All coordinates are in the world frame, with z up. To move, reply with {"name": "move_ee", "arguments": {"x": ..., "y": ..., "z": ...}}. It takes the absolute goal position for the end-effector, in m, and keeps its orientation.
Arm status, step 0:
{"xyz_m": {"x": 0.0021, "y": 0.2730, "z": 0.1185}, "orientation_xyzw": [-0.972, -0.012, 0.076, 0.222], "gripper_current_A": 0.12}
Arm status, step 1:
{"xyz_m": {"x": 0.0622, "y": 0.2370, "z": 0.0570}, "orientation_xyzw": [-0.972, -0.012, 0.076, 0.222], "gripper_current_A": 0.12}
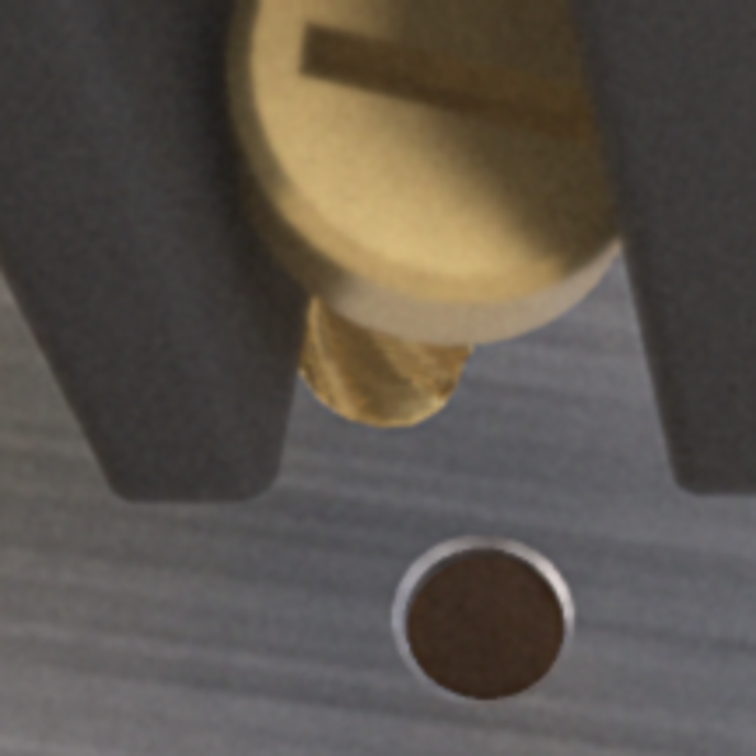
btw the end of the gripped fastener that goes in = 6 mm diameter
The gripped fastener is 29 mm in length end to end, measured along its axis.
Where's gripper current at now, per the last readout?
0.12 A
